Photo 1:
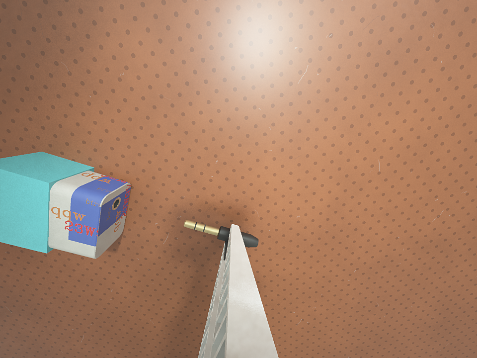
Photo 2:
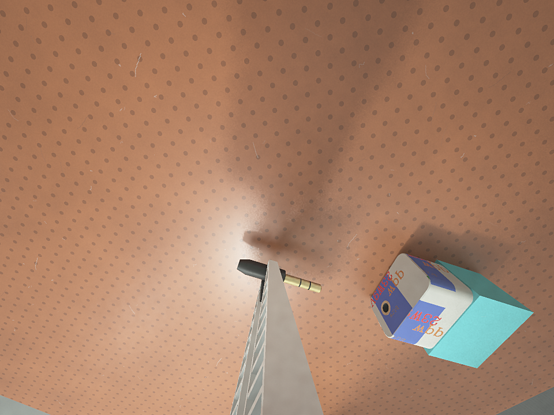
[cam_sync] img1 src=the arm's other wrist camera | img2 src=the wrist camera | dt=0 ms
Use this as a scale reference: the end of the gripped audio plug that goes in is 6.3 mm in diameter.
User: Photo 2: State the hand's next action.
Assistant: It's lined up and straight, so slide it straight in.
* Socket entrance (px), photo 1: [116, 203]
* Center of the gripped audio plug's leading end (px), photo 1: [184, 222]
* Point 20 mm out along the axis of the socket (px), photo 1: [141, 210]
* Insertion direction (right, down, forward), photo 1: [-0.95, -0.31, -0.11]
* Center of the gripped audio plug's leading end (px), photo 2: [320, 288]
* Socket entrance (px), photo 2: [385, 307]
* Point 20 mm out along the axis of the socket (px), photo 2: [362, 301]
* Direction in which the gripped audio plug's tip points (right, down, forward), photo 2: [0.95, 0.31, 0.09]
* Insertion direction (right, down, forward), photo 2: [0.95, 0.31, 0.10]
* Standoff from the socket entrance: 55 mm
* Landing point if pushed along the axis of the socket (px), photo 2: [385, 307]
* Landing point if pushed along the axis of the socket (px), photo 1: [116, 203]
